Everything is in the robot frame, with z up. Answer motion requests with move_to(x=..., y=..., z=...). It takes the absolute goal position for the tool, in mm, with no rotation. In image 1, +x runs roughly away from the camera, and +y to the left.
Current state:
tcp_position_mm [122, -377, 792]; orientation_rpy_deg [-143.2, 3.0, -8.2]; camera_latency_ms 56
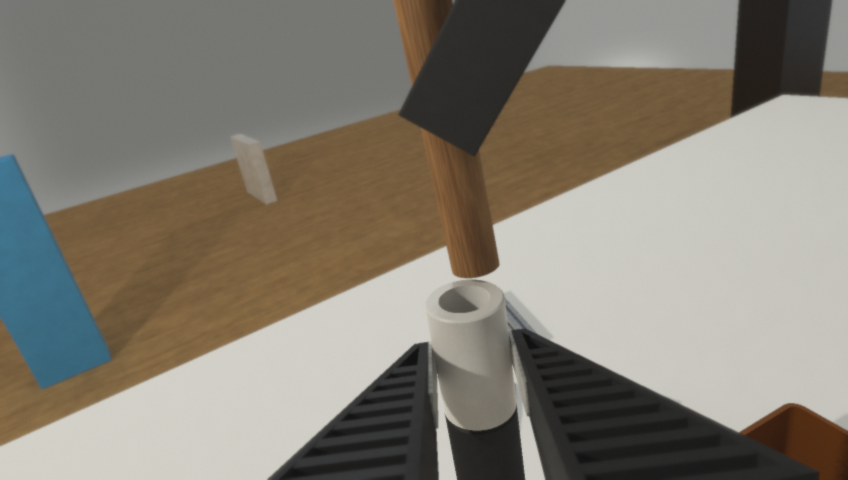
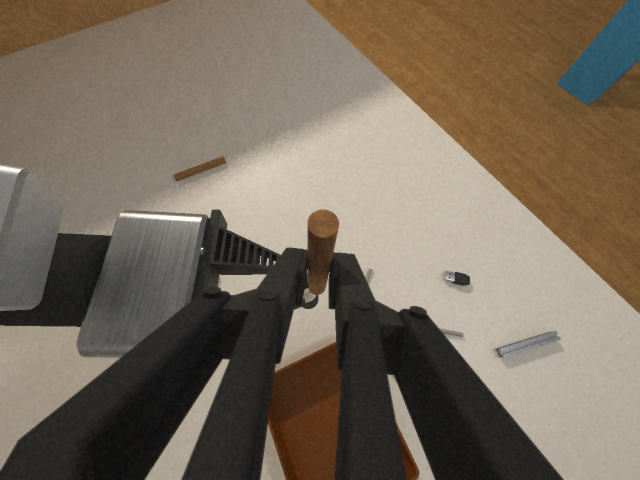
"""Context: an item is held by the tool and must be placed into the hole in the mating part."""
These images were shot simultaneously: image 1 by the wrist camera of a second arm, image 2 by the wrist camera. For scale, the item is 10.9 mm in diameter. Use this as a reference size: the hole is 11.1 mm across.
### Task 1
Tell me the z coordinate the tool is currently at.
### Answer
792 mm

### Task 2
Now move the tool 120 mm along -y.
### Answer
move_to(x=122, y=-497, z=792)

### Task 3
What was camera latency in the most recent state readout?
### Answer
56 ms

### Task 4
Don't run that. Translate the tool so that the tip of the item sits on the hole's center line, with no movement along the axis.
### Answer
move_to(x=113, y=-373, z=792)
